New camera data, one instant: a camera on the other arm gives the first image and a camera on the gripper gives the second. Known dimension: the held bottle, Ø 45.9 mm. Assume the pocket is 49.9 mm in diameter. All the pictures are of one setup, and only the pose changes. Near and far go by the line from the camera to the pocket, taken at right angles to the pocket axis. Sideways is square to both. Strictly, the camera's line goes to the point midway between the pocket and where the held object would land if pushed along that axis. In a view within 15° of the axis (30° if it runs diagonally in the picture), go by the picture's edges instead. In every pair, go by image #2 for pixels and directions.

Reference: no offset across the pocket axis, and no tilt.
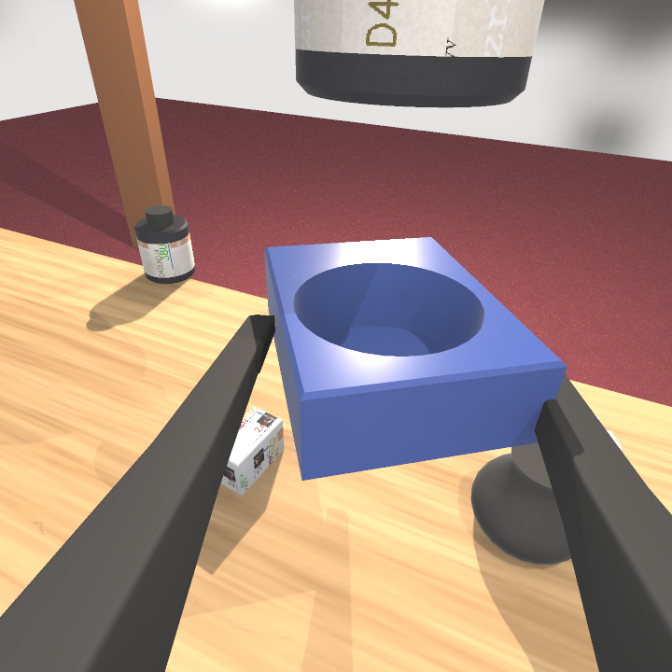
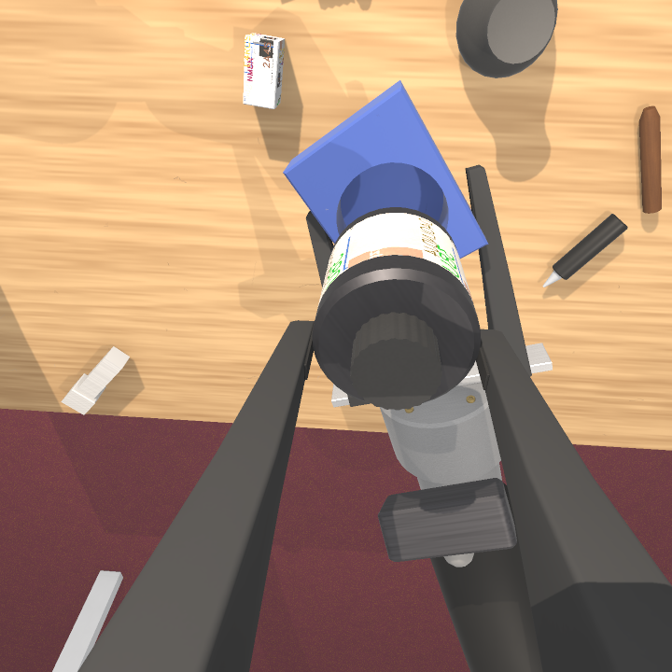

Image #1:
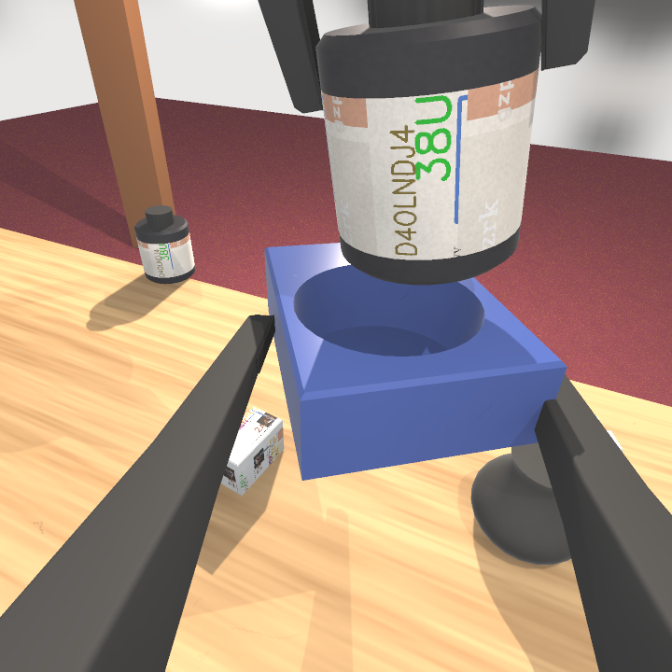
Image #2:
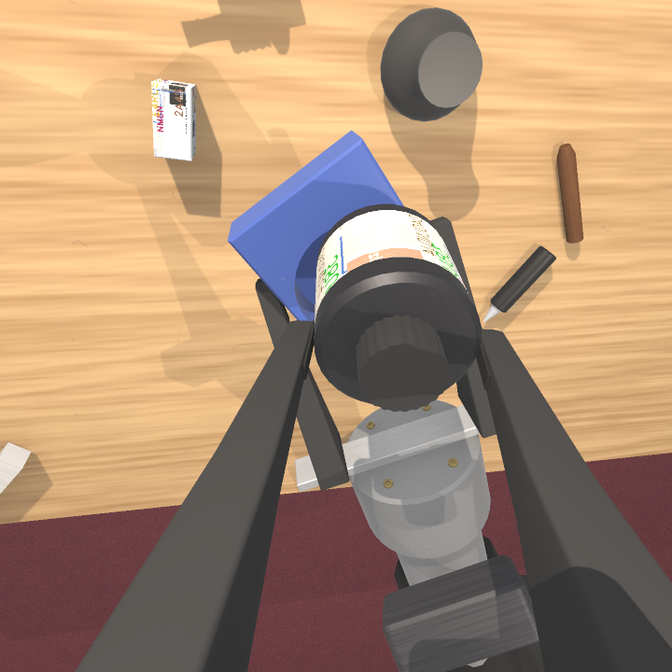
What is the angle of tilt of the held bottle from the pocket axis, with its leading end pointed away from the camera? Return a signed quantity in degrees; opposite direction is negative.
-2.6

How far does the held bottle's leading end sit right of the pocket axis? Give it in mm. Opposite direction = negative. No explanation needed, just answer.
10.9
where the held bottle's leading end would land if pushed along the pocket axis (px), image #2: (374,252)

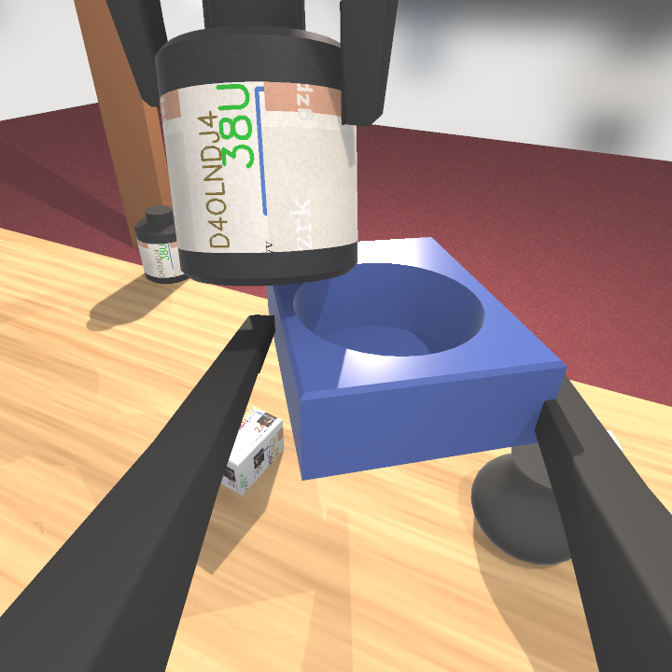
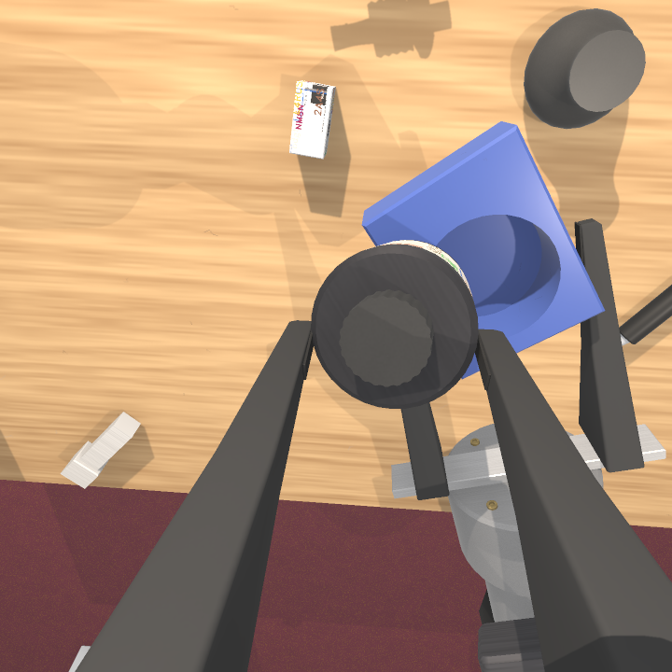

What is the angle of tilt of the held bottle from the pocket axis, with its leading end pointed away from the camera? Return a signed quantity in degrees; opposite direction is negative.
15.9

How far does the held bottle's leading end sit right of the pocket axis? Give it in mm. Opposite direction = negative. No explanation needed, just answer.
-30.9
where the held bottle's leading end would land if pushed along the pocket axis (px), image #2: (405,296)

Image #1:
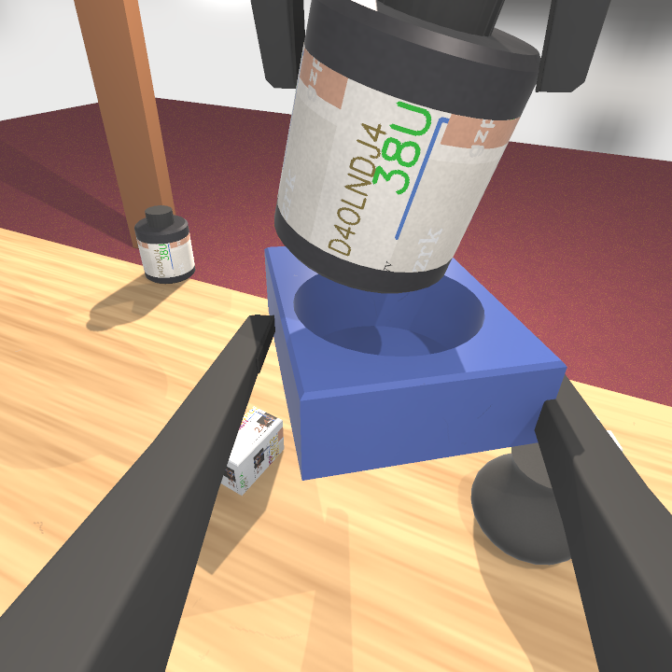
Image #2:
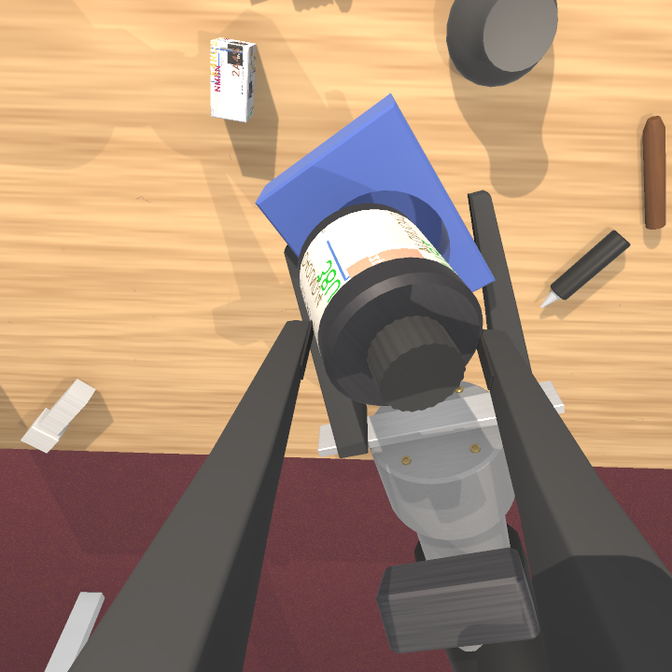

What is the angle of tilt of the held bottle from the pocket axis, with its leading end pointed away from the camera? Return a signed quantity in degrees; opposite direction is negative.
-4.9

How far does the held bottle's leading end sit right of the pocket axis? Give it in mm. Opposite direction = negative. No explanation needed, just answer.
-9.1
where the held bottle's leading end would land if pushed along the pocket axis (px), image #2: (360,248)

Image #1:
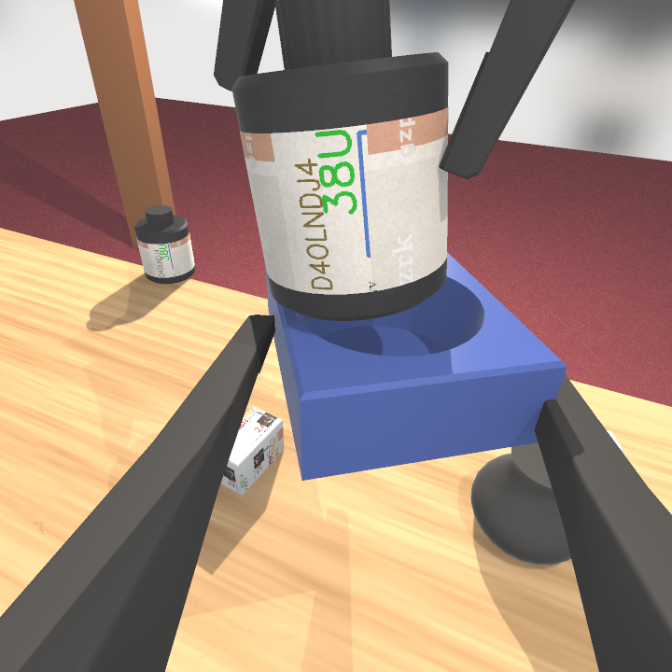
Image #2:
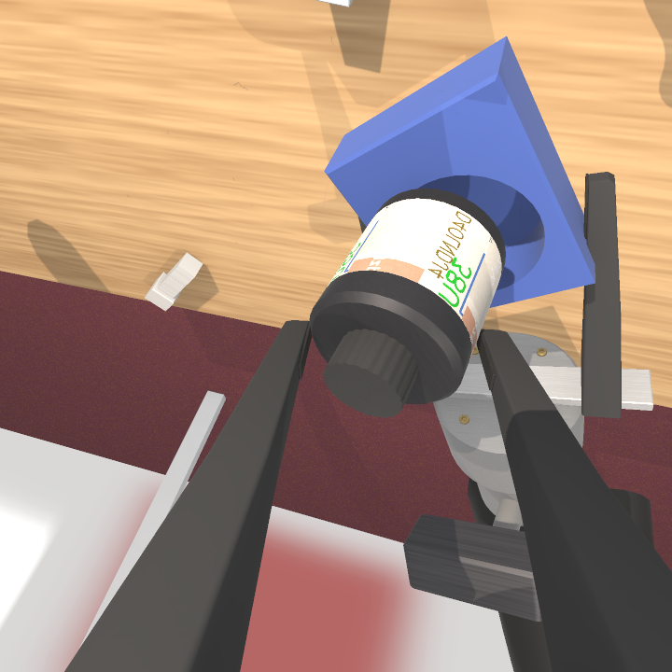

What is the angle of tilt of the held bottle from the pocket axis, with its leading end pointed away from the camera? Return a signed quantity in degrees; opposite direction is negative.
0.0

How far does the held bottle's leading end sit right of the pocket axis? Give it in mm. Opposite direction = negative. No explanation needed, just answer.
-8.4
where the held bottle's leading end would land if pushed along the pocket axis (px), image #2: (438,238)

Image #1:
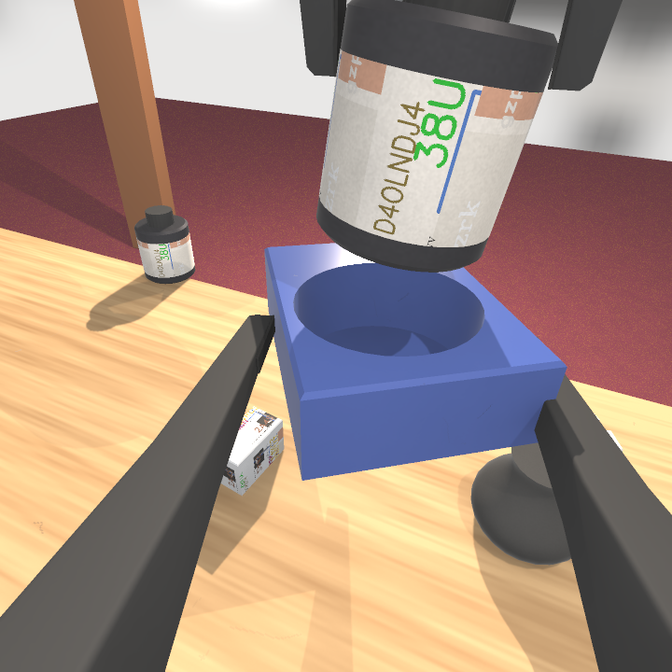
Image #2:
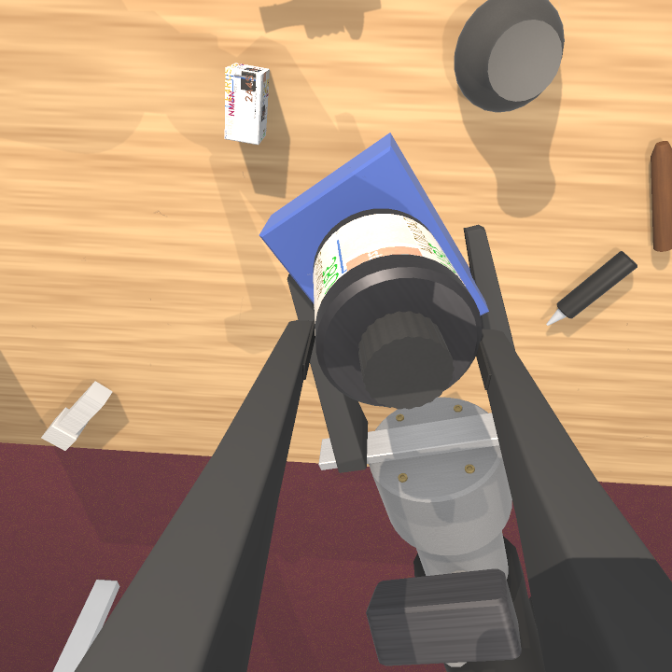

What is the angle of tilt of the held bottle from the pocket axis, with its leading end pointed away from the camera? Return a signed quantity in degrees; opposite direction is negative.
0.7

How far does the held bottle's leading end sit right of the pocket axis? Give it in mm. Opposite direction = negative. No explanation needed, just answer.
-2.1
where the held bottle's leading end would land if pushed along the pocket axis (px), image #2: (376,254)
